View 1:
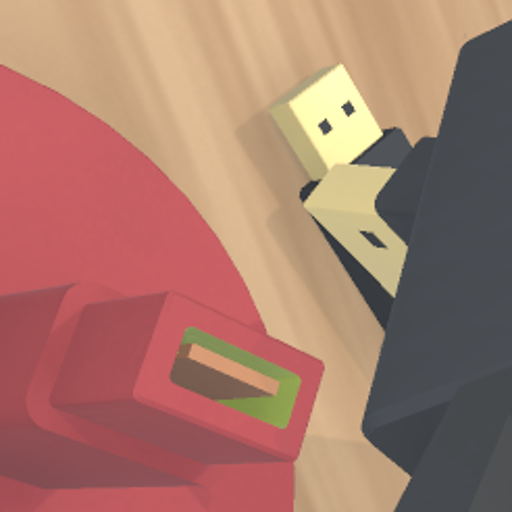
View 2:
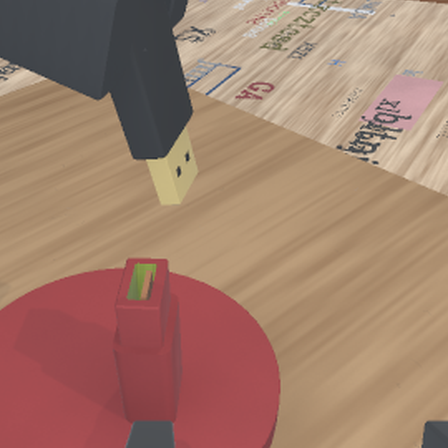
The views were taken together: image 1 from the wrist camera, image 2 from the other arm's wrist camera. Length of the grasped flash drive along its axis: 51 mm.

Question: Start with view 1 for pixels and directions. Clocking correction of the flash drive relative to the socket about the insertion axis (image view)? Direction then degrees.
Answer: CCW 14 deg

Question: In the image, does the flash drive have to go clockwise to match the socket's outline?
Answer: No.

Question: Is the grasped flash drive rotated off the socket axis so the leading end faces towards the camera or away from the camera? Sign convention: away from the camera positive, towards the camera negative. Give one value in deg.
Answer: 6

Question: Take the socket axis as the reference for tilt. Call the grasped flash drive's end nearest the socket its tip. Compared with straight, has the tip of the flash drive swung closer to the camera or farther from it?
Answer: farther

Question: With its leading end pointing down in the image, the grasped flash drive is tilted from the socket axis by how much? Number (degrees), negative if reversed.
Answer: -11

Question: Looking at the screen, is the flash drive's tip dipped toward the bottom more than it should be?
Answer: No

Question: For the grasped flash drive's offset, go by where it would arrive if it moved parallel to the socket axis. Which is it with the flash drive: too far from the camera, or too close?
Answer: Too close to the camera, 1.3 mm.

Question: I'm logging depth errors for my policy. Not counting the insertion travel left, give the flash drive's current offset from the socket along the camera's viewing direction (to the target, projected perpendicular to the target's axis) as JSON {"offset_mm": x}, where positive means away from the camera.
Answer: {"offset_mm": -1.3}
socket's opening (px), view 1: (238, 379)
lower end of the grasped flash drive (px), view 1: (365, 232)
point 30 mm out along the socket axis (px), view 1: (482, 357)
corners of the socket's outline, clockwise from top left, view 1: (187, 324), (302, 377), (286, 430), (167, 381)
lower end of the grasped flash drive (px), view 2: (180, 188)
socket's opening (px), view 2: (142, 281)
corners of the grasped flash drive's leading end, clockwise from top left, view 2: (179, 173), (198, 172), (180, 205), (160, 205)
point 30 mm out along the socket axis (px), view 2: (129, 162)
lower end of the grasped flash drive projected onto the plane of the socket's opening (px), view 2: (183, 264)
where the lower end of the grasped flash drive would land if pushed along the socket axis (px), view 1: (208, 258)

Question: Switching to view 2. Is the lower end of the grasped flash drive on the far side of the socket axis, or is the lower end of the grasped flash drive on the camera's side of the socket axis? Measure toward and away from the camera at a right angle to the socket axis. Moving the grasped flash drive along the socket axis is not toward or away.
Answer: far side

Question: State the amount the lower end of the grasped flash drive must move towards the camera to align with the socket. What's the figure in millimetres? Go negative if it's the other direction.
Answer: 4.9
